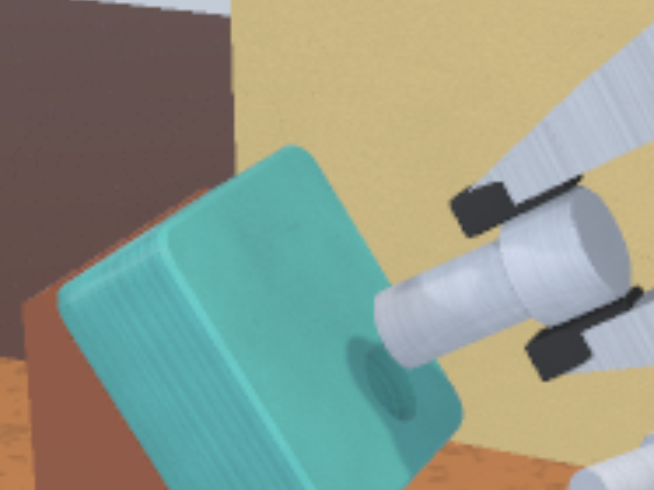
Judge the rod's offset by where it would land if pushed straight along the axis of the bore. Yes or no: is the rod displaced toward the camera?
Yes

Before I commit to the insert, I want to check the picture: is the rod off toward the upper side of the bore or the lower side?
It's off toward the upper side in the picture.

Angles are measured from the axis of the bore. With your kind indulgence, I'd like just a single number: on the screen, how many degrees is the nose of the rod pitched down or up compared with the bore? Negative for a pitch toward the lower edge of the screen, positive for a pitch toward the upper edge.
+4°

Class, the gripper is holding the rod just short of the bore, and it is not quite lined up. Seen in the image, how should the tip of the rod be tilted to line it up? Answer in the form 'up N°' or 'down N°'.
down 4°

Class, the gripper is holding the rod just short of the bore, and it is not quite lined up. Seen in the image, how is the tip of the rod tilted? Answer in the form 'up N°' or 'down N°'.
up 4°
